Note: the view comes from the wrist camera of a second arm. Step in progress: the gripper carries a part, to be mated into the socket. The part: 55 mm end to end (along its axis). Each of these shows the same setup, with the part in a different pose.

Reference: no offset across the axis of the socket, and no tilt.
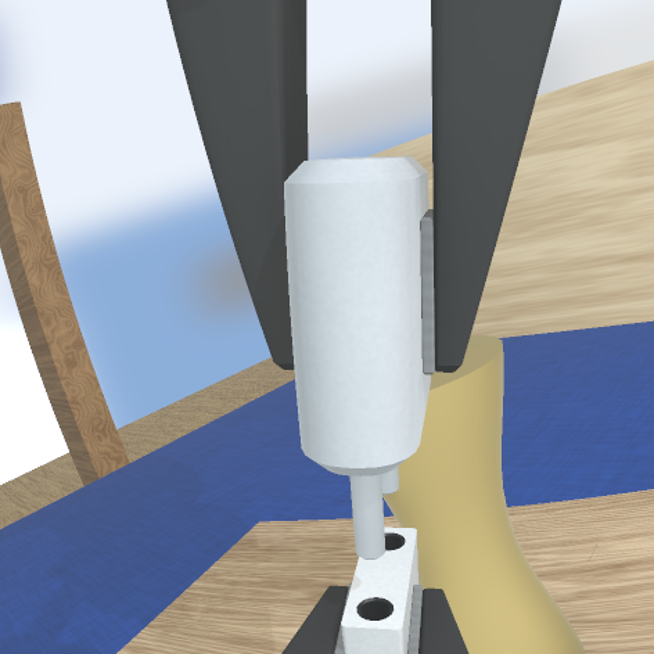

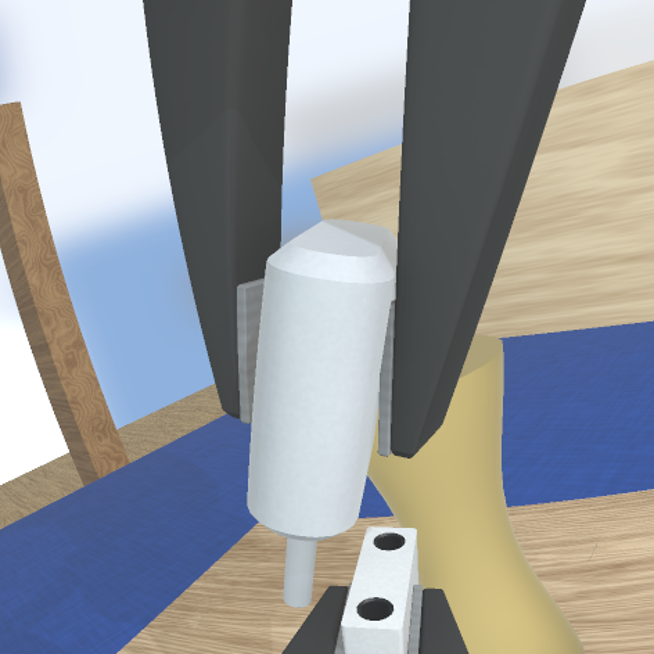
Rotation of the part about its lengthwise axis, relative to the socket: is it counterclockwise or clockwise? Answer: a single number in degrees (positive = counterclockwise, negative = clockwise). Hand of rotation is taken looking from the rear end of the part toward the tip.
3

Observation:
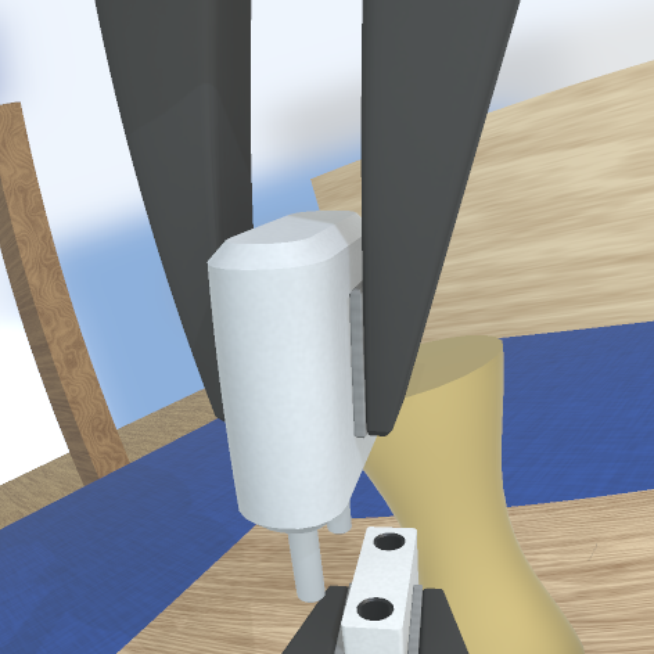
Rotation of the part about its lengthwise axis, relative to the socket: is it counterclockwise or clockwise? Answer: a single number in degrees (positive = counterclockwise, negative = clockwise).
-3
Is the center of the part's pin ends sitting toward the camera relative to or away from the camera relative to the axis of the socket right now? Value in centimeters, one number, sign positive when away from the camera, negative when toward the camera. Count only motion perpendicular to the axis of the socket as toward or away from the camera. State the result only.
0.18
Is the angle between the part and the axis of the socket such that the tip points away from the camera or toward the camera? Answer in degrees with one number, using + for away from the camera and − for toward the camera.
1

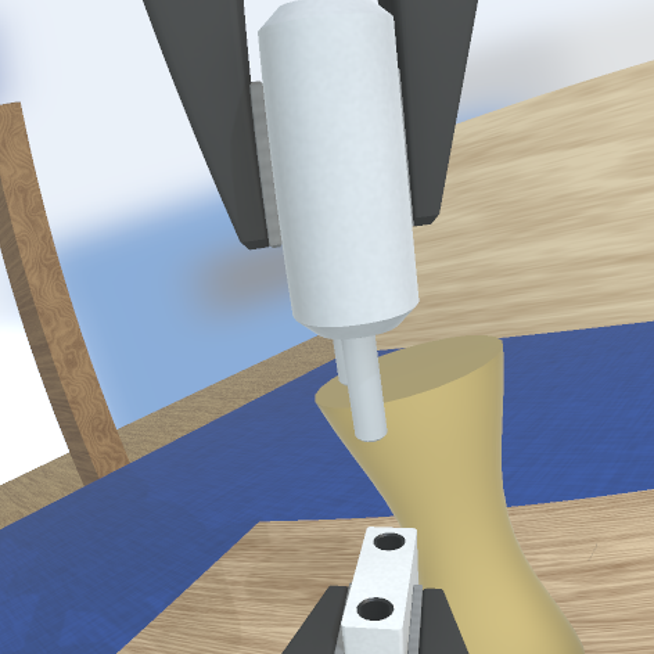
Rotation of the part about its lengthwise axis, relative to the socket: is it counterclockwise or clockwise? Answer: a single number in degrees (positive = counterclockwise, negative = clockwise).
17
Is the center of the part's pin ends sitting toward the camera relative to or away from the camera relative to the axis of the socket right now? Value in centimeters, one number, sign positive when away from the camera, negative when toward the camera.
0.13
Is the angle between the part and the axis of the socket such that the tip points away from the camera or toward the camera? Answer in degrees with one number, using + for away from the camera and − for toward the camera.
4
